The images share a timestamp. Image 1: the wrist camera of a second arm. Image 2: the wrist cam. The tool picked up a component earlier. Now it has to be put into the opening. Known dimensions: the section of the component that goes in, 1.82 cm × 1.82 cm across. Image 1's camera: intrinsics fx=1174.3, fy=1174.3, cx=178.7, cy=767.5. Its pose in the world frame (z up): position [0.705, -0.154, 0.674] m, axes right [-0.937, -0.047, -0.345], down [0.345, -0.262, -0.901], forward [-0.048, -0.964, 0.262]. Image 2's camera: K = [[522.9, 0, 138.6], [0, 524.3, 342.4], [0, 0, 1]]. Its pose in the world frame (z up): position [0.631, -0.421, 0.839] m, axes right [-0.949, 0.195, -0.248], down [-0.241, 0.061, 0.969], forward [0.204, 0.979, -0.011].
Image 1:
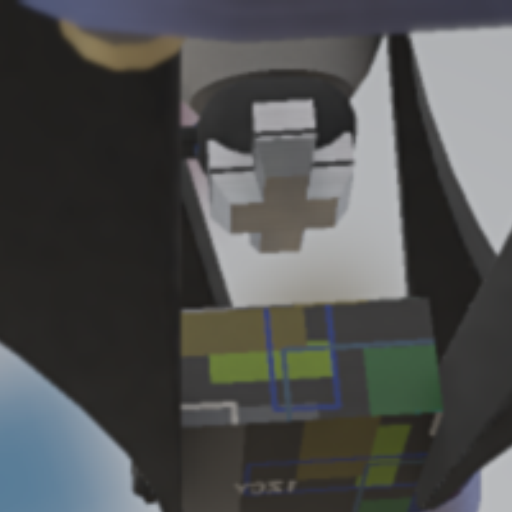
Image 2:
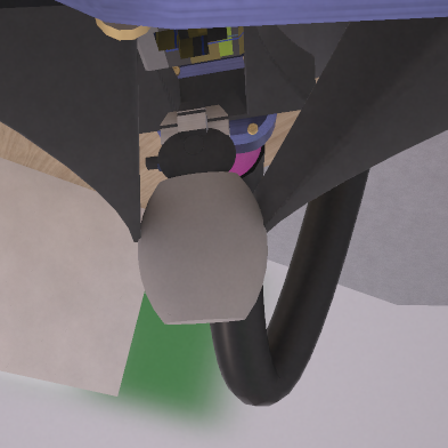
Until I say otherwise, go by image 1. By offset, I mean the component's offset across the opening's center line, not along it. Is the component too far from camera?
No

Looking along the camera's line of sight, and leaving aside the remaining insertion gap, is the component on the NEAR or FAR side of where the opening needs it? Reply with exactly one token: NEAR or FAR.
NEAR

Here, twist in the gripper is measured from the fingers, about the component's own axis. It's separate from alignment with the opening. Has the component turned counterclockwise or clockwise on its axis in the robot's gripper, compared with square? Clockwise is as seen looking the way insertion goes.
Counterclockwise

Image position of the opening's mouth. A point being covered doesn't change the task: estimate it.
(296, 367)

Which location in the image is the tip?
(283, 216)

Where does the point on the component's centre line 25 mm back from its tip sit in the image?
(267, 59)

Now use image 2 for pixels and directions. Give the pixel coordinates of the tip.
(194, 113)

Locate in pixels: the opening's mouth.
(190, 35)

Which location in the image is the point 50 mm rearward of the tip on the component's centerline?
(203, 294)

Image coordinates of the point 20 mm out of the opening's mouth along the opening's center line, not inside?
(194, 107)

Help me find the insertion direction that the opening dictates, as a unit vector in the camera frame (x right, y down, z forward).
[-0.04, -1.00, 0.07]

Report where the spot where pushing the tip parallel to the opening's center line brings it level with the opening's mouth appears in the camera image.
(191, 43)

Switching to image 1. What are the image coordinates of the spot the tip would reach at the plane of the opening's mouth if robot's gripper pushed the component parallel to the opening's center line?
(296, 352)

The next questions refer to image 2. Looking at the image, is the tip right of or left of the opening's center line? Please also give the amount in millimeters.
0.0 mm

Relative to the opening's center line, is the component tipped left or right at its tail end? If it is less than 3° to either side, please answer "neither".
neither
